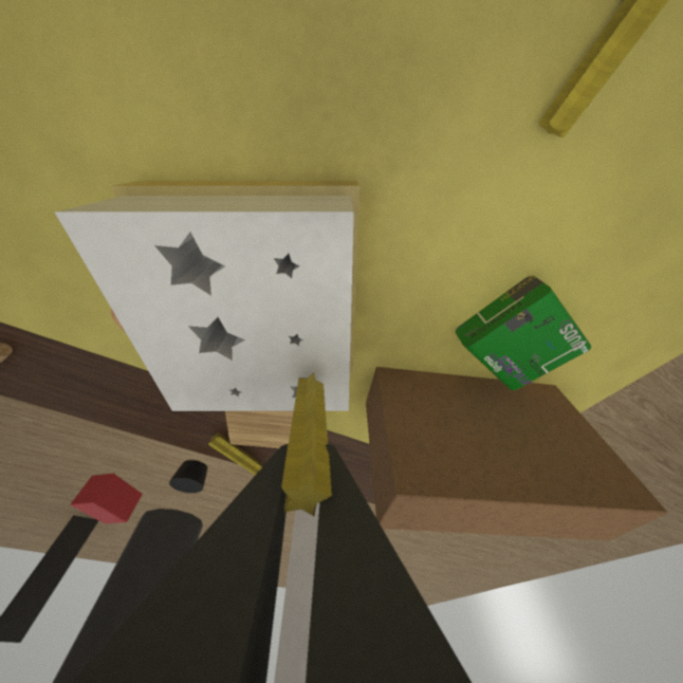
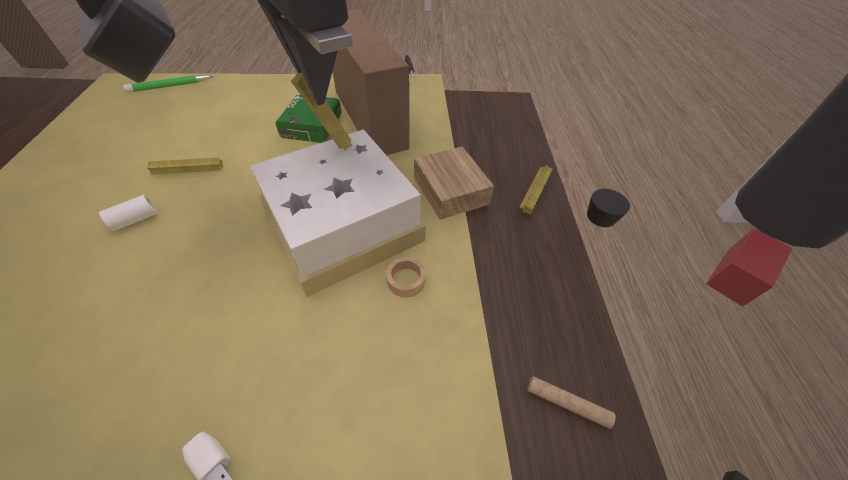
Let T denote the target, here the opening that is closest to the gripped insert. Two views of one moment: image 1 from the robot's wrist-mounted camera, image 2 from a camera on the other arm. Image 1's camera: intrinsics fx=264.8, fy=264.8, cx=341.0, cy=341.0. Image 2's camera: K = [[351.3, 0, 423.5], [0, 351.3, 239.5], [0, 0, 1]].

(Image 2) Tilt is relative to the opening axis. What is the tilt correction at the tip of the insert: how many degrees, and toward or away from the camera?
2° toward the camera
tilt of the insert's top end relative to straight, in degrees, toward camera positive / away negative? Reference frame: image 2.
+2°
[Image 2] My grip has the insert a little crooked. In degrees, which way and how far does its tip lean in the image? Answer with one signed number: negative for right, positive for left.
-21°
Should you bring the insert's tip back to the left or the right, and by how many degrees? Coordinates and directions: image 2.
The left, 21°
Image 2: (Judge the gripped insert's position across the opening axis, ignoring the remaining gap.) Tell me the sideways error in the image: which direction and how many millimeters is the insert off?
Left, 10.1 mm
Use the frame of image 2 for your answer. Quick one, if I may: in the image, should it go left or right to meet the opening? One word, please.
right
